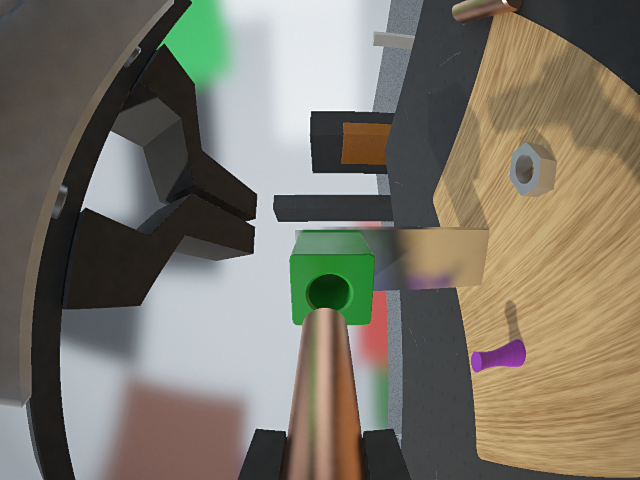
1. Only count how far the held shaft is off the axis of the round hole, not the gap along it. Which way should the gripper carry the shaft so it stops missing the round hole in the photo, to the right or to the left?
It should carry it to the right.
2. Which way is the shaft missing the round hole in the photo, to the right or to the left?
It's missing it to the left.
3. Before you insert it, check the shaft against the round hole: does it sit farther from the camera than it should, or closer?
Closer
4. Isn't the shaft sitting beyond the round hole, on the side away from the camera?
No
